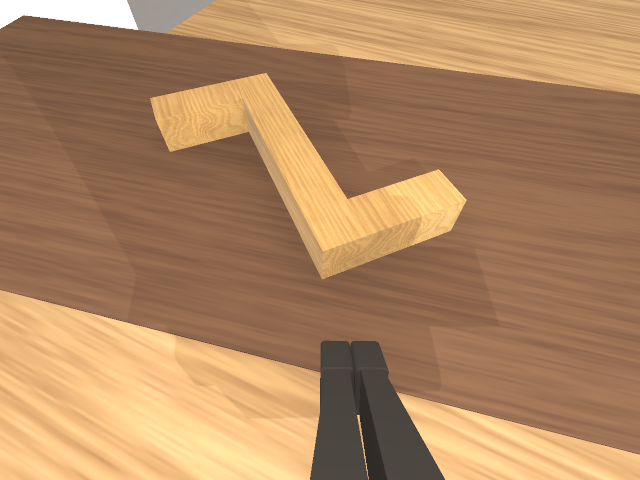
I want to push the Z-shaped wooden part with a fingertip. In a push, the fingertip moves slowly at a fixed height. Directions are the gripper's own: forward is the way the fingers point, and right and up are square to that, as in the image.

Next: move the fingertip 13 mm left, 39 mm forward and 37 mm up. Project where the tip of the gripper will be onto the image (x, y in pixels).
(311, 230)

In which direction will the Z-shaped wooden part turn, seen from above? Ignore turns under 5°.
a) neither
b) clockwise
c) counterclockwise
a

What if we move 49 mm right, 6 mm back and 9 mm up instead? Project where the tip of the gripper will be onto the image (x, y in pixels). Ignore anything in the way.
(511, 345)

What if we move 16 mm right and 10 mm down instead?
(397, 390)
